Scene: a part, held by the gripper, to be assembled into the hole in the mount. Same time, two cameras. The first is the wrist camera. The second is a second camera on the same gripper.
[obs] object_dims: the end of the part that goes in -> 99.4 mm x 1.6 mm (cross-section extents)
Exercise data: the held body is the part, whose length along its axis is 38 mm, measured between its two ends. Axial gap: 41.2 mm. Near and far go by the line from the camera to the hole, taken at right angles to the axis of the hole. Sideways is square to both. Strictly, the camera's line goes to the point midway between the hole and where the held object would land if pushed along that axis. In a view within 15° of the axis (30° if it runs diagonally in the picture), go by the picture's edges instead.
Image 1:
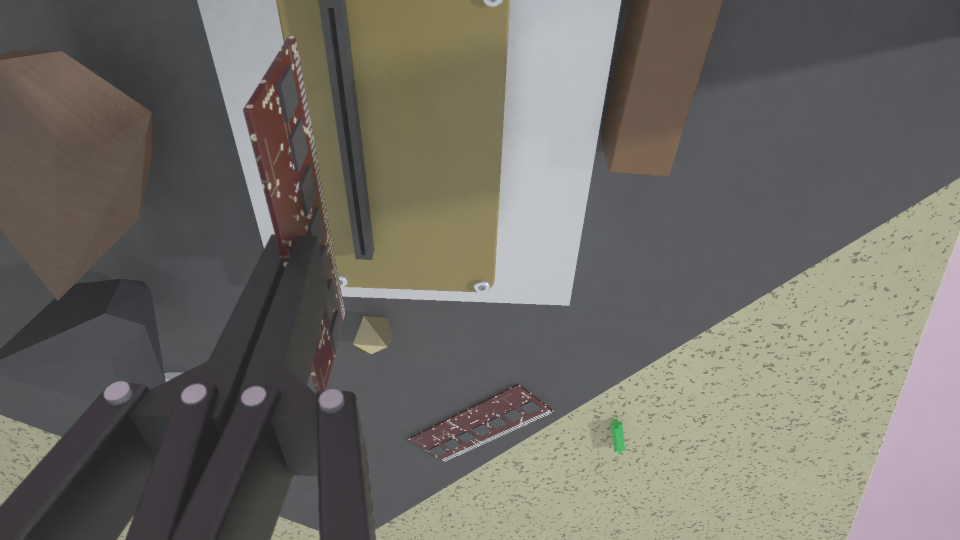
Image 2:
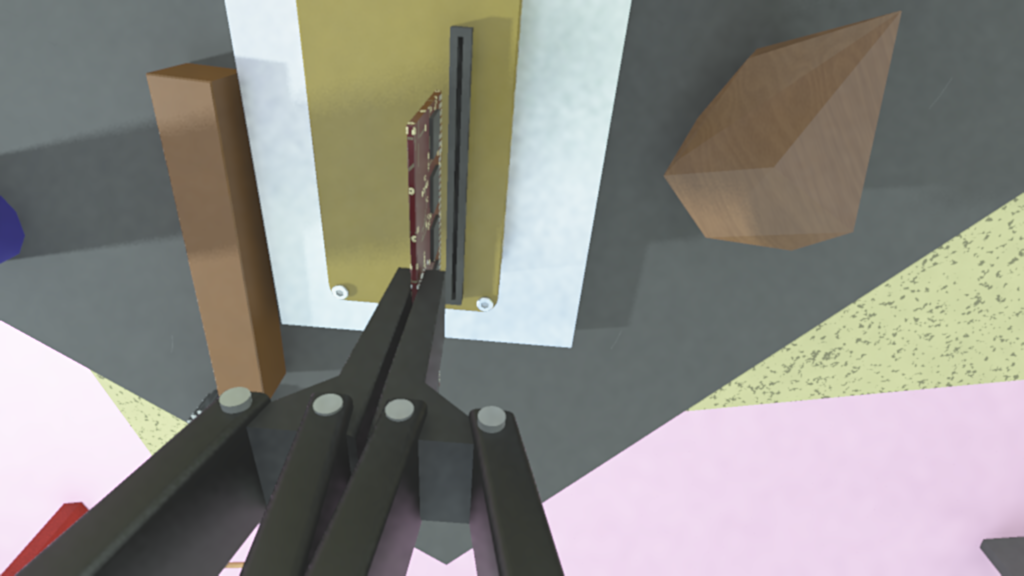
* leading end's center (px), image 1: (322, 198)
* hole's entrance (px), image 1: (349, 149)
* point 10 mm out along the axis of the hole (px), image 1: (344, 165)
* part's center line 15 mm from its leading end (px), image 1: (310, 230)
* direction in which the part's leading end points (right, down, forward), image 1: [0.03, -0.68, 0.74]
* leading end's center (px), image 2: (438, 258)
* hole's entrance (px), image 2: (456, 185)
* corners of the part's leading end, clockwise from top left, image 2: (435, 100), (441, 100), (440, 376), (435, 375)
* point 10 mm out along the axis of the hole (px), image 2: (453, 195)
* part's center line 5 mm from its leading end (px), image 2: (435, 266)
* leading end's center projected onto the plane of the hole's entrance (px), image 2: (454, 208)
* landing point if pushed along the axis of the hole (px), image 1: (347, 127)

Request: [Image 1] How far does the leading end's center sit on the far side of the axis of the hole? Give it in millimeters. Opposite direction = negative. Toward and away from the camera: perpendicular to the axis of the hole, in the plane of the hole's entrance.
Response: -8.3

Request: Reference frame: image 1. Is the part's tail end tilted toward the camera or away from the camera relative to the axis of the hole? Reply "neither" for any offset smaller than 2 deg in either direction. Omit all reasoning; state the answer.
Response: neither
